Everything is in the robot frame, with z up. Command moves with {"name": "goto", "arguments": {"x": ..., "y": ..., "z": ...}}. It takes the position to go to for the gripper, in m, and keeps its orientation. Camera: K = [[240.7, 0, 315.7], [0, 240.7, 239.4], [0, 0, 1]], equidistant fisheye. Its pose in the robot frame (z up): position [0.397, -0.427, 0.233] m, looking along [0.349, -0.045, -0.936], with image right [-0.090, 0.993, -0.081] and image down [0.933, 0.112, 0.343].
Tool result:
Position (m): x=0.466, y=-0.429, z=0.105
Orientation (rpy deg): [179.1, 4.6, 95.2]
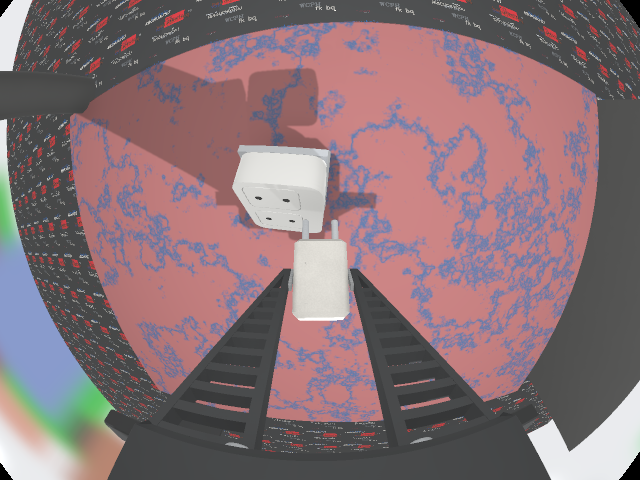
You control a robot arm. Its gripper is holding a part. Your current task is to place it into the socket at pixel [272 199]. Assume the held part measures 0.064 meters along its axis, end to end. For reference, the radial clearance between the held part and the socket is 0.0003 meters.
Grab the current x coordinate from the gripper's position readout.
0.466
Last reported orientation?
[179.1, 4.6, 95.2]
